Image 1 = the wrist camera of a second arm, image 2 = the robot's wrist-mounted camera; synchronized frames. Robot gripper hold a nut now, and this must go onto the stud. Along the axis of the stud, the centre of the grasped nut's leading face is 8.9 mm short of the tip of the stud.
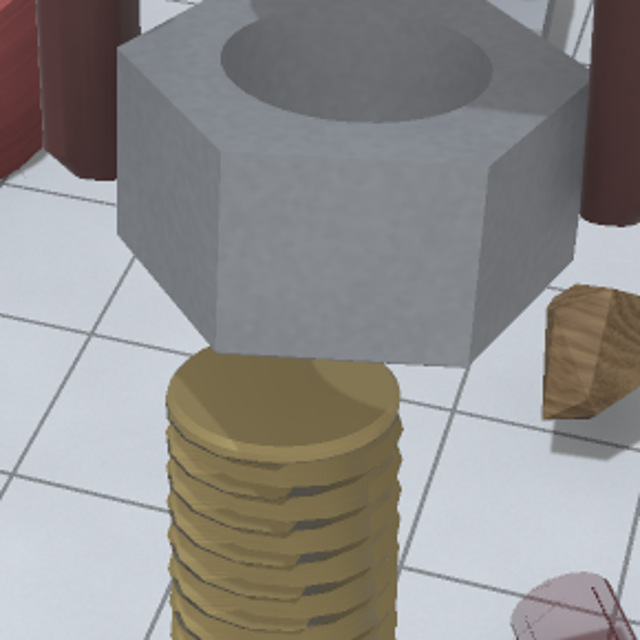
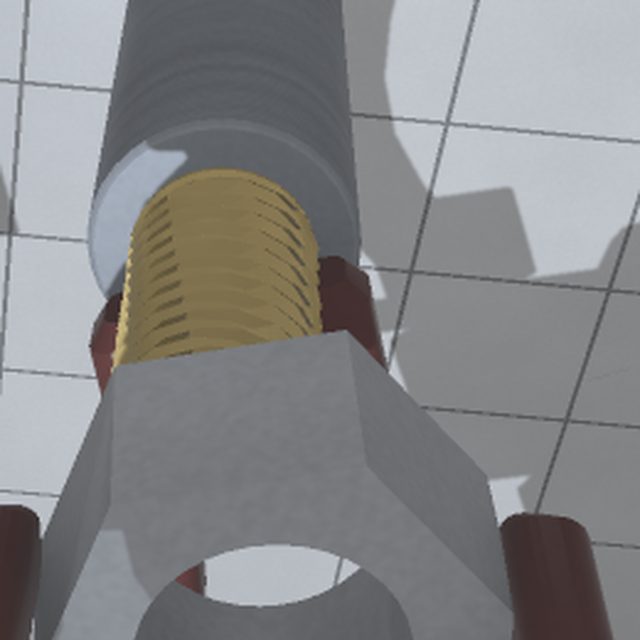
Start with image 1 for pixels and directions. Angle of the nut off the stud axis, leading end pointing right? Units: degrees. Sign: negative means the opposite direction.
-2.4
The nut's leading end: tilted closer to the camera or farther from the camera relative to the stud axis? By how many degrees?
farther, 3.8 degrees
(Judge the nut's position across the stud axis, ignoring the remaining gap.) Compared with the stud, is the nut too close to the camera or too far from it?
Too far
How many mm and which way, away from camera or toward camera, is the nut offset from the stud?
2 mm away from the camera.
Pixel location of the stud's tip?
(283, 385)
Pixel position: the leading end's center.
(344, 251)
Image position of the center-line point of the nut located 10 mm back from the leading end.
(353, 113)
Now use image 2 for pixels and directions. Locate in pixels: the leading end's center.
(262, 505)
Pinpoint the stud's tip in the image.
(213, 460)
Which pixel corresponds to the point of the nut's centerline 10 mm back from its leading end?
(270, 614)
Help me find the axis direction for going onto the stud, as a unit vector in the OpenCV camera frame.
[0.04, -0.34, 0.94]
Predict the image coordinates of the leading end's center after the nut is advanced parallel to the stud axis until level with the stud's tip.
(262, 427)
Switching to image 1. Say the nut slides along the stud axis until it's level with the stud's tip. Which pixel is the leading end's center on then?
(342, 369)
